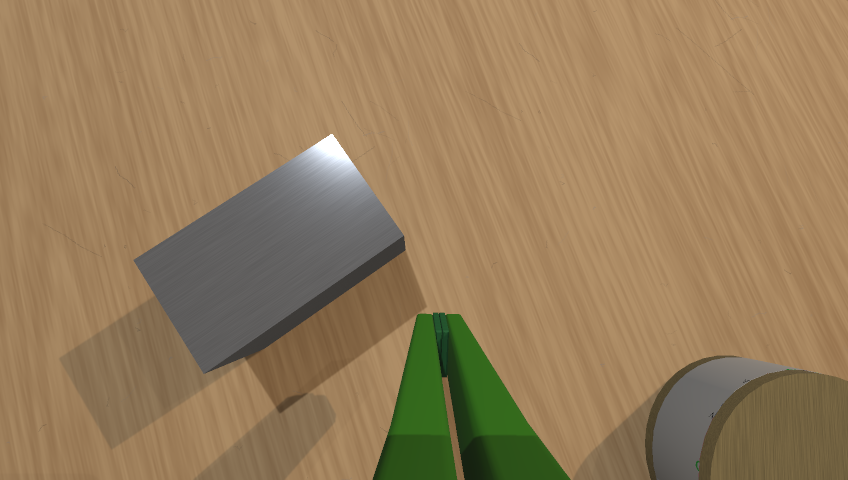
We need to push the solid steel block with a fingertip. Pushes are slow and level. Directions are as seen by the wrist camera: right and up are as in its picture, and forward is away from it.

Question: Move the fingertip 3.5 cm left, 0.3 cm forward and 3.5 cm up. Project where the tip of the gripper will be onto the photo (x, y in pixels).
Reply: (339, 232)

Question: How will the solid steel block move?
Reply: It slides, and turns counterclockwise by about 25° (seen from above).

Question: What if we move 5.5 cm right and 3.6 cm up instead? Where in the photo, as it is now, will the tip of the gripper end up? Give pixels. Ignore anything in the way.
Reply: (596, 231)

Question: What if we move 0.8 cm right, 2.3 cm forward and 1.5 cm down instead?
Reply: (454, 353)

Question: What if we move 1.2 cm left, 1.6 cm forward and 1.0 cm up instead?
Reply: (407, 297)

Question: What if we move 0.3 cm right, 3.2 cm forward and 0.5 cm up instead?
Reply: (441, 303)
